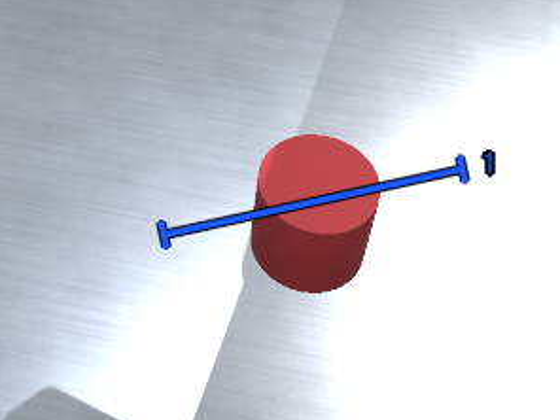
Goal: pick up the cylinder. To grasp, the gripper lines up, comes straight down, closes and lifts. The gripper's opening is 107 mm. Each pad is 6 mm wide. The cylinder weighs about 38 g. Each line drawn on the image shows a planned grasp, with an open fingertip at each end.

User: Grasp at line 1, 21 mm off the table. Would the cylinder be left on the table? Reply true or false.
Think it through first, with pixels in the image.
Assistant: Open fingertips: (163, 234) and (462, 169)
Way in: clear.
The fingers overlap it by 13 mm from their tips.
Width at the pads: 39 mm
Once gripped, the pads press on it head-on.
Weight: about 38 g
Center of mass: (312, 213), 2 mm horizontally from the middle of where it's gripped
The pads can hold that.
Answer: false
